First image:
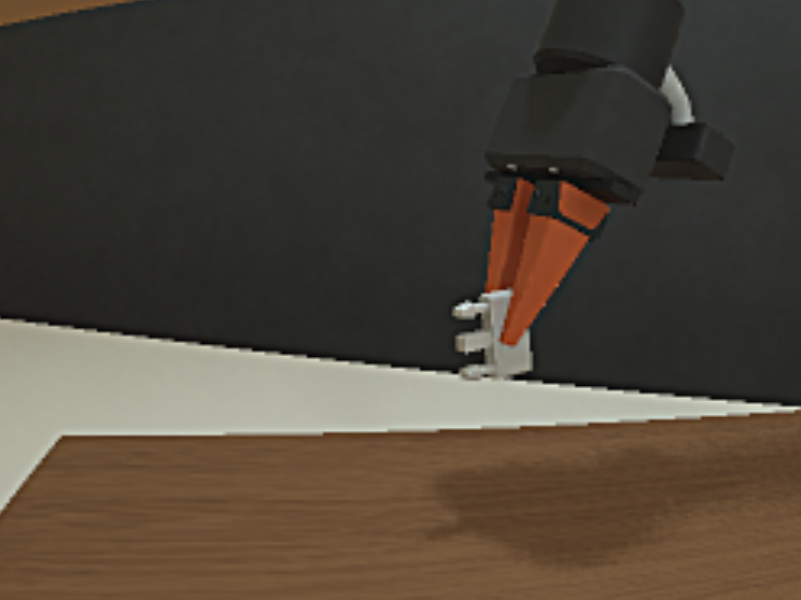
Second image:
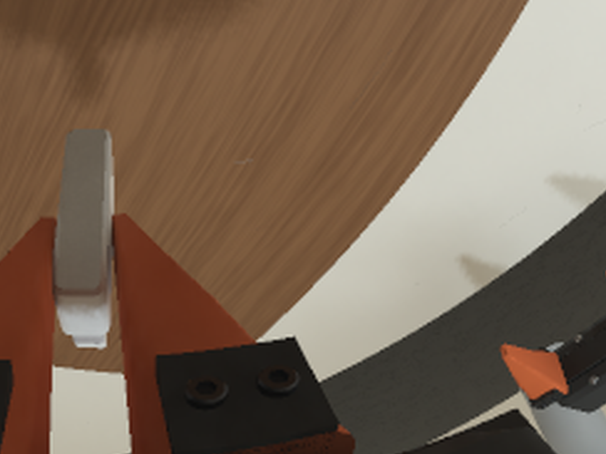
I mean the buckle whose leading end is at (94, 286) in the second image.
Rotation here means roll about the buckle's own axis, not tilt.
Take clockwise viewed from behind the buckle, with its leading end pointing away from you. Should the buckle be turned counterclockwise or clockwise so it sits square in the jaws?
Counterclockwise
